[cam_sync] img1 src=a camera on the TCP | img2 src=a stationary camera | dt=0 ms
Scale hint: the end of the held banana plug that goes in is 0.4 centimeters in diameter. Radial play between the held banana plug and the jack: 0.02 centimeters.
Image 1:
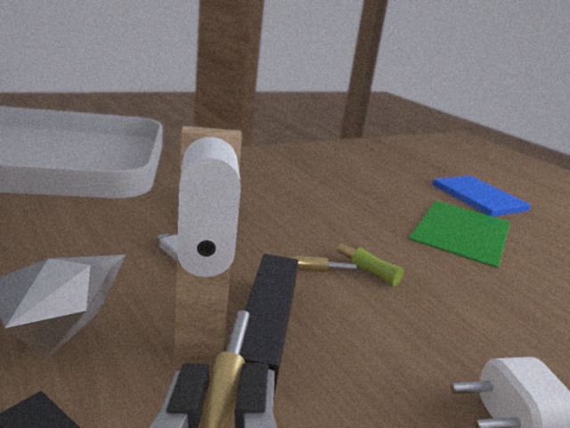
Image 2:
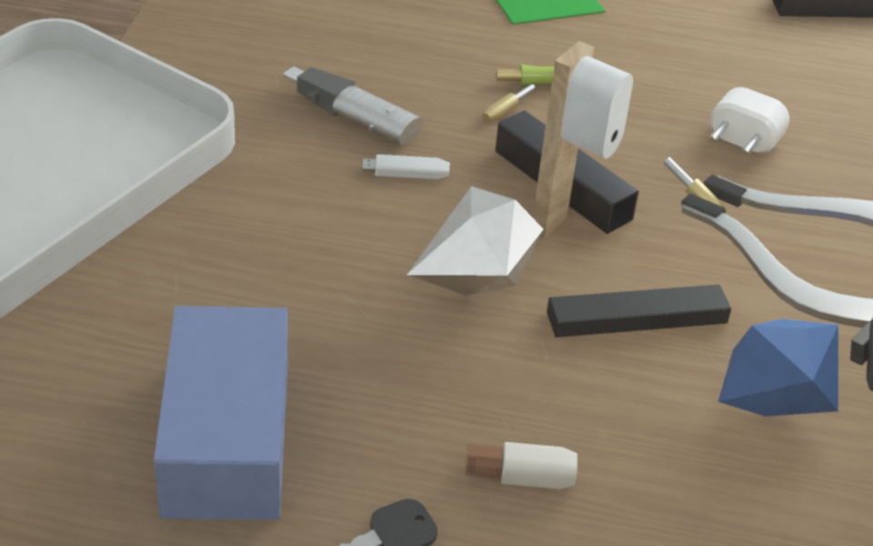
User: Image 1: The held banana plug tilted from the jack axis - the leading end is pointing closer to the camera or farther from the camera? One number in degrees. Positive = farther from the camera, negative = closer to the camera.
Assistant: -12
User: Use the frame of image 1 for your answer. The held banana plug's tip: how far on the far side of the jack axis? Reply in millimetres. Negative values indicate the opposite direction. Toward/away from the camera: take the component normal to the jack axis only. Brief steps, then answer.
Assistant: Image 1: leading end at (243, 313), jack at (206, 248)
Image 2: leading end at (666, 160), jack at (614, 136)
Let g be the gap along the axis, d the offset away from image 1's camera, and s the offset to the right in image 1
s ≈ 11.3 mm
In image 1 it looks 20.6 mm out along the axis: 0.5 g + 0.87 d - 0.06 s = 20.6
In image 2 it looks 26.7 mm out along the axis: 0.94 g + 0.23 d + 0.24 s = 26.7
Solving: g = 22.7 mm, d = 11.4 mm
Answer: 11.4
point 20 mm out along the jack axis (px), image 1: (206, 280)
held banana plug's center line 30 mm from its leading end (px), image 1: (220, 397)
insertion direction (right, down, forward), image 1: [-0.13, -0.43, 0.89]
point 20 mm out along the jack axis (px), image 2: (651, 152)
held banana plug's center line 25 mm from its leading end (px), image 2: (702, 196)
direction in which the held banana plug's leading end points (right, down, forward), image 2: [-0.61, -0.70, 0.38]
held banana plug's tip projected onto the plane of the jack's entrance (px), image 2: (624, 141)
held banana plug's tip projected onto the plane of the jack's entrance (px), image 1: (239, 274)
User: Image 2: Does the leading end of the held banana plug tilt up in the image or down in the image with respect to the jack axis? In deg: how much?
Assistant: up, 19°
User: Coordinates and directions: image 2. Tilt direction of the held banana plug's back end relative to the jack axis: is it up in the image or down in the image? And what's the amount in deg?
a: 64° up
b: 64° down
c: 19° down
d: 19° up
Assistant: c
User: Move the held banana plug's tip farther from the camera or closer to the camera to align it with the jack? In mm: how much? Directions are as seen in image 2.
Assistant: closer, 16.1 mm
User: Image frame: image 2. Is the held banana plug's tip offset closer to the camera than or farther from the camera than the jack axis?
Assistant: farther
